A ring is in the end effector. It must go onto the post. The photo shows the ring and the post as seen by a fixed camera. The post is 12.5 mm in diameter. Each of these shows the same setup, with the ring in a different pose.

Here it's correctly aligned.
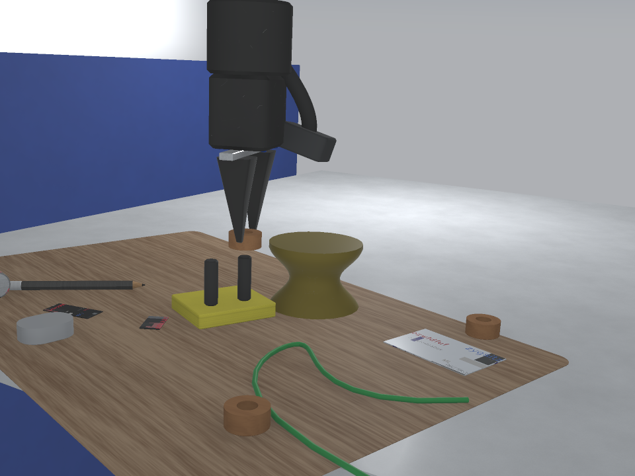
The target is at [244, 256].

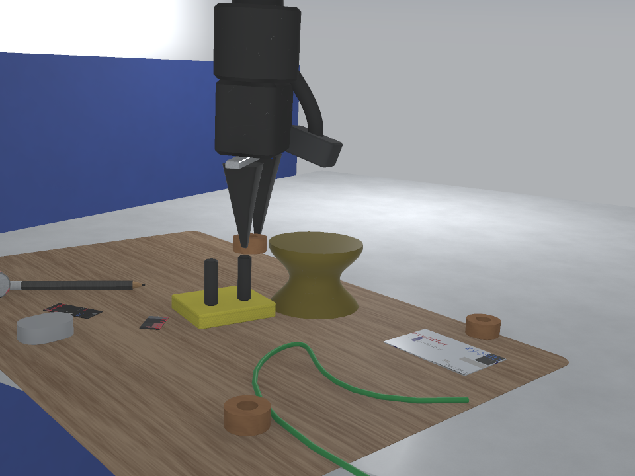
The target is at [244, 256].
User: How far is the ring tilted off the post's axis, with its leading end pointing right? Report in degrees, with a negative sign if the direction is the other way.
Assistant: 1
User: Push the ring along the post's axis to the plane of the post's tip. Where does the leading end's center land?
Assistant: [249, 256]
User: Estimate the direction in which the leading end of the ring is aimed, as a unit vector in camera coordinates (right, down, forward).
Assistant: [-0.02, 0.98, 0.17]

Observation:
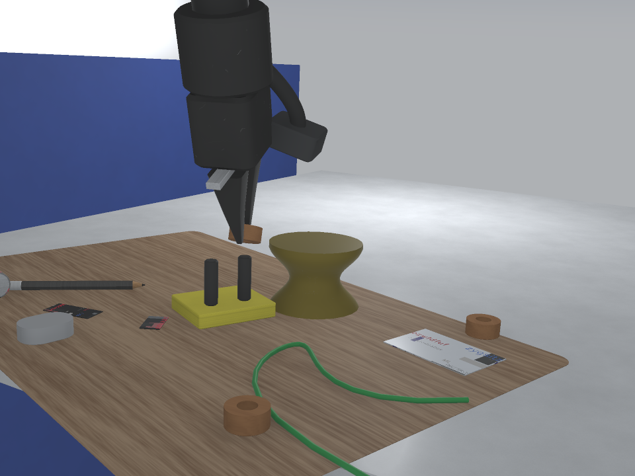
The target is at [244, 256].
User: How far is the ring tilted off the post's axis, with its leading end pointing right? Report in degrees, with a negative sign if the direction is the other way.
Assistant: -6
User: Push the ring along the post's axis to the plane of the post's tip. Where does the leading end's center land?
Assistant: [244, 254]
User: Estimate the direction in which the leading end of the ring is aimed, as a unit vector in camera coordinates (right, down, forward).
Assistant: [-0.11, 0.99, -0.13]

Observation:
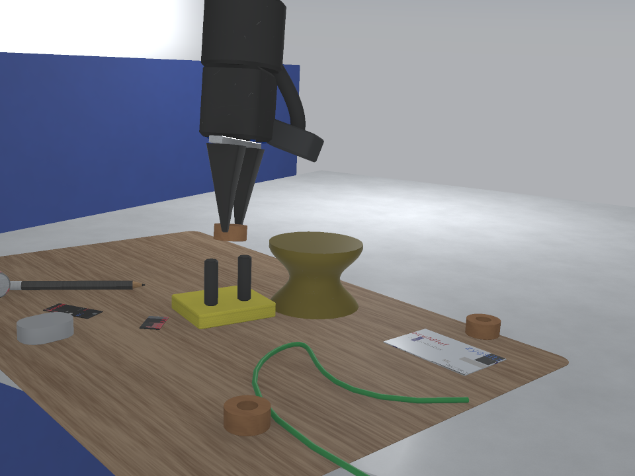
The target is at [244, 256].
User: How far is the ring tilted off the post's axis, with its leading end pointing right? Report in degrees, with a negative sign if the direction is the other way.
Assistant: -3
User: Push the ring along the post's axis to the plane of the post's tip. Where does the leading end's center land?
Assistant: [229, 254]
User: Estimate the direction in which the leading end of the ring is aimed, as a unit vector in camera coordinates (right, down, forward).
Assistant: [-0.07, 0.99, 0.08]

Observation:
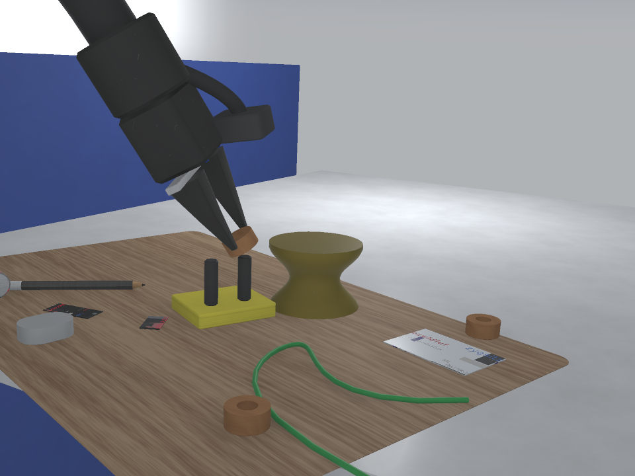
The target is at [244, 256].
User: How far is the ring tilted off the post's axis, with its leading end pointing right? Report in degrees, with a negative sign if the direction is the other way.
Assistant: 31
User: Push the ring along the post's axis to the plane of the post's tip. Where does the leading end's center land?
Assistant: [243, 256]
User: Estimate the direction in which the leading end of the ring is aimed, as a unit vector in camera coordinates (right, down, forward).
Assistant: [0.46, 0.82, 0.34]

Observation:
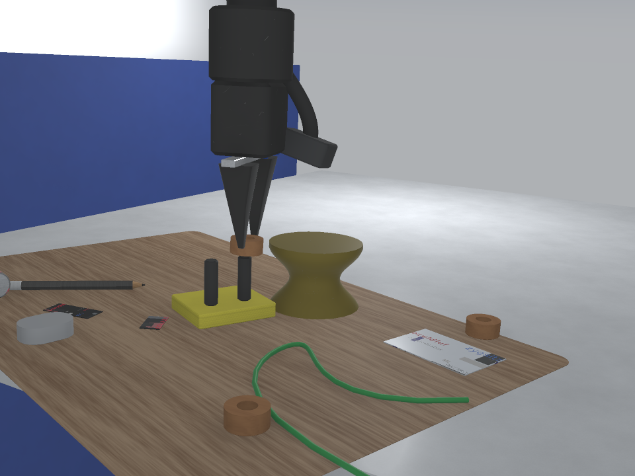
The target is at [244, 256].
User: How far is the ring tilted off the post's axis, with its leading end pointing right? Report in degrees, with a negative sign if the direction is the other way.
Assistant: -2
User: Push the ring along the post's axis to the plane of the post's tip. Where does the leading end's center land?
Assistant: [246, 255]
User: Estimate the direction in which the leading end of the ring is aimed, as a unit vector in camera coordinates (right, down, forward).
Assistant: [-0.08, 0.97, 0.22]

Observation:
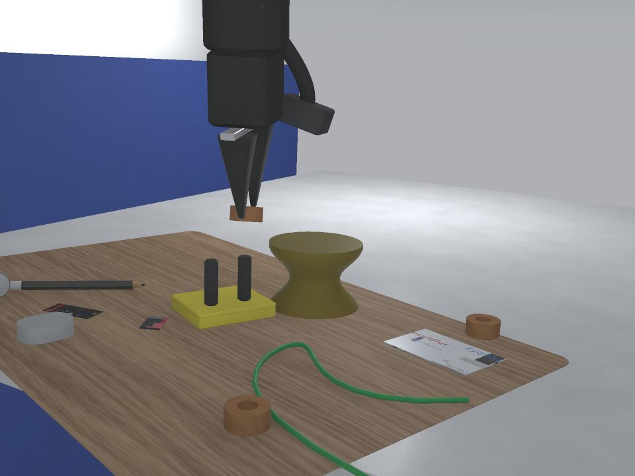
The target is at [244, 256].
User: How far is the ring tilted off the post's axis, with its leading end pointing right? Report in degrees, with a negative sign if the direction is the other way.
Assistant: -3
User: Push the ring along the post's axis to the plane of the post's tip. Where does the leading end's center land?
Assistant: [245, 253]
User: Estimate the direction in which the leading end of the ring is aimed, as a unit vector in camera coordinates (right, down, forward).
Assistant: [-0.07, 1.00, 0.04]

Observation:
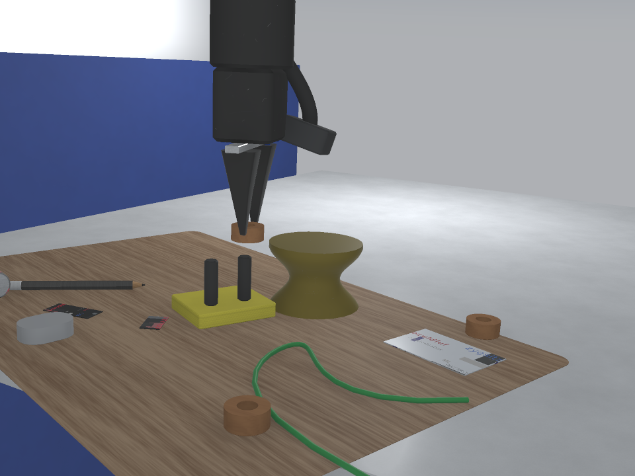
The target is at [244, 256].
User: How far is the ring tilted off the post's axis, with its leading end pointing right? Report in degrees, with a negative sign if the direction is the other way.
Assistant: 0
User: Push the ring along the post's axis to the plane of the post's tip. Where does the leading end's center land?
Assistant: [247, 254]
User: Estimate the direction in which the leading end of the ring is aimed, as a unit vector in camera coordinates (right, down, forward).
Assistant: [-0.04, 0.97, 0.23]
